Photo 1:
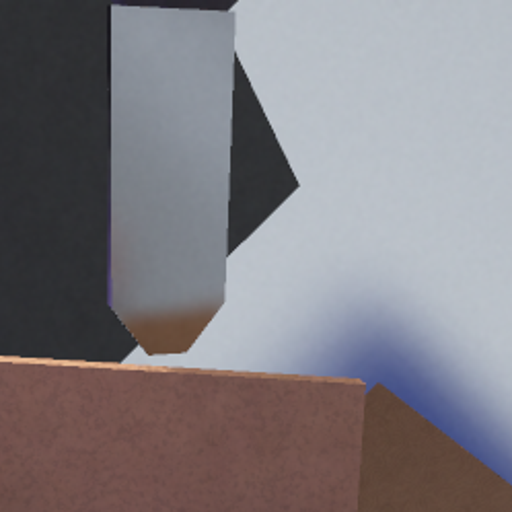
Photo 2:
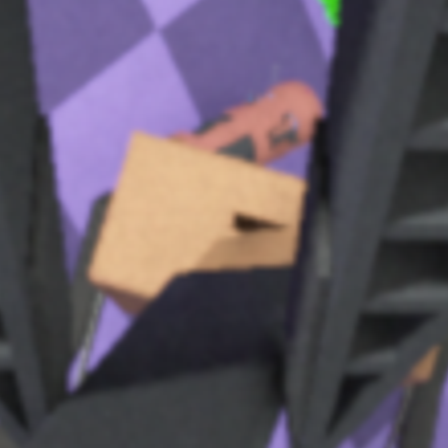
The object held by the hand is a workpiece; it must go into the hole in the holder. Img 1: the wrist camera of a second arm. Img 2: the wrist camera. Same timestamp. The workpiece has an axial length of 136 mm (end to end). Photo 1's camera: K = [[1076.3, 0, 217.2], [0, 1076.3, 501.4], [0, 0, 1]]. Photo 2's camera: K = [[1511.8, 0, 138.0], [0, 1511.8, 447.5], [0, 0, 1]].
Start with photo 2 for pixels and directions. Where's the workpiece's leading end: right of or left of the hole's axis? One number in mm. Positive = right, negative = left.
-1.8
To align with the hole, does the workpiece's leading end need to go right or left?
right
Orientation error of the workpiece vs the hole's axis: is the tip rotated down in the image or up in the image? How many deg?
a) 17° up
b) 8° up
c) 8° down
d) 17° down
a
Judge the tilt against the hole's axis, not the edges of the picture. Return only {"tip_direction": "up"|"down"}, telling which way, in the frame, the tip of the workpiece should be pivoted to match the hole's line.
{"tip_direction": "down"}
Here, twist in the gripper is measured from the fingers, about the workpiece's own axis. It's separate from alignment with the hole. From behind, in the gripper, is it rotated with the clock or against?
against
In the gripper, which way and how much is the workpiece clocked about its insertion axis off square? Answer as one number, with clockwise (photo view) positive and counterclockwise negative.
-6°
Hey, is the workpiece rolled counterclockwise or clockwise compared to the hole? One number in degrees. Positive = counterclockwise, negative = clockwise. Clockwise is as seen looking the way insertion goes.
21
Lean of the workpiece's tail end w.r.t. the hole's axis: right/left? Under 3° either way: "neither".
left
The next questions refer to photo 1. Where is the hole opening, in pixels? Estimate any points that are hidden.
[177, 371]
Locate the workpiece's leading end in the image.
[166, 353]
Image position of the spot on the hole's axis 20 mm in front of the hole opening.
[184, 245]
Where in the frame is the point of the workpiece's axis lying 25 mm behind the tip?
[169, 192]
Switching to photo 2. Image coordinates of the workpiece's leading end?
[281, 231]
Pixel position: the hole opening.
[292, 237]
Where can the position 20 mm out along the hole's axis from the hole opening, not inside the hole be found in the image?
[297, 220]
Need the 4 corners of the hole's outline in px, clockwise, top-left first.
[234, 210], [355, 245], [349, 264], [229, 229]
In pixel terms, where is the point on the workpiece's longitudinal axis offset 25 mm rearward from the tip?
[264, 260]
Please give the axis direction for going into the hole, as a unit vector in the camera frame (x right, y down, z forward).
[0.07, -0.01, 1.00]
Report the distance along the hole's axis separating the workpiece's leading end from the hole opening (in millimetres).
2.8
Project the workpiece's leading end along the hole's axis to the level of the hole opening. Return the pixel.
[280, 233]
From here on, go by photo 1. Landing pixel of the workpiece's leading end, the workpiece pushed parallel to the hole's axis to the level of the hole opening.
[165, 371]
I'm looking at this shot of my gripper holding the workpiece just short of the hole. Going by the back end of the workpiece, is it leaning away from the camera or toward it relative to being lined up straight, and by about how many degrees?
Toward the camera, 18°
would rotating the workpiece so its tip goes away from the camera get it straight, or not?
no
